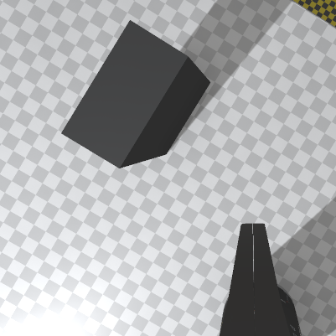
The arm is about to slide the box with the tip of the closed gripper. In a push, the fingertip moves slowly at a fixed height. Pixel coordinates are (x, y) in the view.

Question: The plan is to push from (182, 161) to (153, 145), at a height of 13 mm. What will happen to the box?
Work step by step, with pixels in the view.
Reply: In the view, it goes mostly left.
The center of mass is at (152, 102). Projected to the push's height, it's at (165, 105).
The push's line passes below the center of mass.
Pushing left, below the center of mass, turns it clockwise.
Answer: It slides, and turns clockwise by about 15° (seen from above).
